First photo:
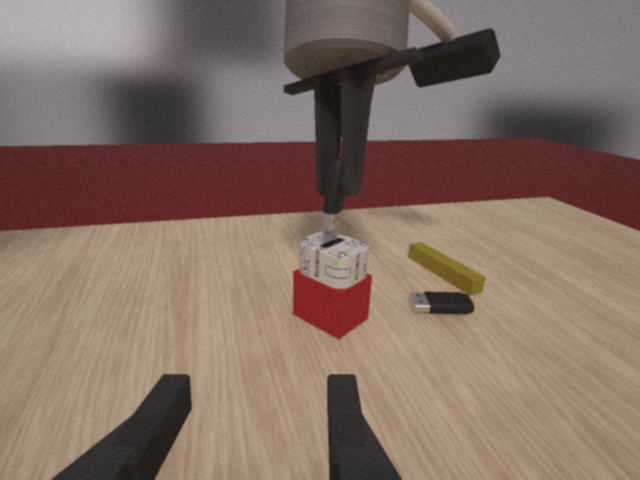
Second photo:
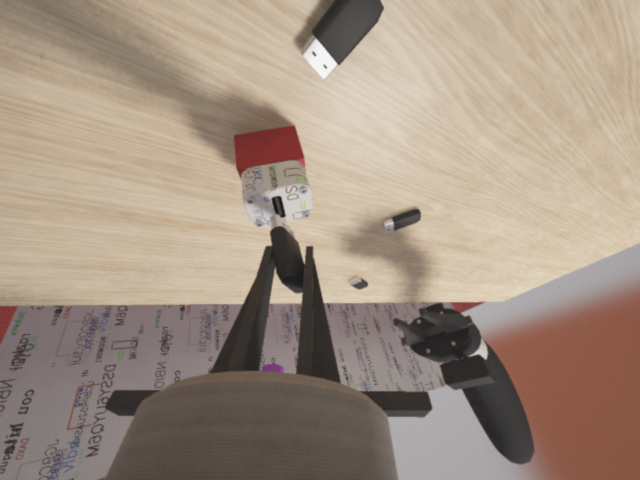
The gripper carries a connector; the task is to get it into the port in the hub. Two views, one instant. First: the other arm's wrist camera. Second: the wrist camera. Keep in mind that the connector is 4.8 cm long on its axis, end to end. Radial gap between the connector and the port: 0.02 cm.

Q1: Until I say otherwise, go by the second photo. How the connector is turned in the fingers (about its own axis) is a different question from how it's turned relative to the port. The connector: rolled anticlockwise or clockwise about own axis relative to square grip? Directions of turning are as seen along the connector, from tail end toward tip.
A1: anticlockwise
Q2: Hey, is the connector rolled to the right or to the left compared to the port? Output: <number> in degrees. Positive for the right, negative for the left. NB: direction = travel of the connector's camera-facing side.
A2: -22
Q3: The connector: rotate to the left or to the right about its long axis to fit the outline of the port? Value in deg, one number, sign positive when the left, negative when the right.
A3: -22
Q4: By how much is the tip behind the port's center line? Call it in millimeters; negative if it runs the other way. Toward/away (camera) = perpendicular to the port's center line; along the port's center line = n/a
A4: 3.2
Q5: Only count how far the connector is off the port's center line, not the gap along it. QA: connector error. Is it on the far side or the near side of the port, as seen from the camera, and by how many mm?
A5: Far side, 3.2 mm
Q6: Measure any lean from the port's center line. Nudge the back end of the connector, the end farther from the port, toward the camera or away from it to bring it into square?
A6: Away from it
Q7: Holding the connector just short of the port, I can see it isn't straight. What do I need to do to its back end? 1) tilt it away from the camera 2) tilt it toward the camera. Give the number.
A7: 1
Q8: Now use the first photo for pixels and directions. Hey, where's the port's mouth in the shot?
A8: (332, 242)
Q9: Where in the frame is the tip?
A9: (330, 226)
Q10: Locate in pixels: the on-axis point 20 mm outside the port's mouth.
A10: (333, 216)
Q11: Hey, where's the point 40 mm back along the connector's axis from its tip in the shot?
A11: (339, 170)
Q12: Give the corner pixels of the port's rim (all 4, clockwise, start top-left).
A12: (318, 246), (338, 237), (346, 239), (326, 248)
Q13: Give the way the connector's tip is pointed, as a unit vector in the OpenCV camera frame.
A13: [-0.15, 0.94, 0.30]
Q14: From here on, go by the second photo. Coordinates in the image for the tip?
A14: (282, 225)
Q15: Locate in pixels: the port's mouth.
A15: (278, 207)
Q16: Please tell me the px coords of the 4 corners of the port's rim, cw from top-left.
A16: (270, 197), (281, 195), (286, 217), (276, 219)
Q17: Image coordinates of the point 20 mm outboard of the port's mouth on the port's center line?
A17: (283, 230)
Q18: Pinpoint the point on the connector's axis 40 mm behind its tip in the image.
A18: (292, 273)
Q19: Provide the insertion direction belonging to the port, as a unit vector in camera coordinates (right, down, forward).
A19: [-0.22, -0.81, 0.54]
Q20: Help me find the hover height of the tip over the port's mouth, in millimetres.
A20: 13.2 mm
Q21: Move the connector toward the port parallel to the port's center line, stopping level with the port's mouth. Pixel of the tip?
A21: (279, 210)
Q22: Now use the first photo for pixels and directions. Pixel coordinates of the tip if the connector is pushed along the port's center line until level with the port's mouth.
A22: (329, 244)
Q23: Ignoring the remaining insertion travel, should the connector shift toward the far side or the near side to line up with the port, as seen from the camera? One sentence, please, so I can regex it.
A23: It should shift toward the far side.
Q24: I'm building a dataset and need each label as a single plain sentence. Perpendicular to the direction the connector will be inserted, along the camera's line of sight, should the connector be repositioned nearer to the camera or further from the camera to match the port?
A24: It should be repositioned further from the camera.
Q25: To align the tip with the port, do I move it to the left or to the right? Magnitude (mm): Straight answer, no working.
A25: right, 2.2 mm
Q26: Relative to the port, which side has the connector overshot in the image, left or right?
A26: Left
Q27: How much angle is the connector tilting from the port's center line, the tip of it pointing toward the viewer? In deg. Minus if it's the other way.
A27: 6
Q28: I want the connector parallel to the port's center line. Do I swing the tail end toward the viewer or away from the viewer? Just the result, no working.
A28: toward
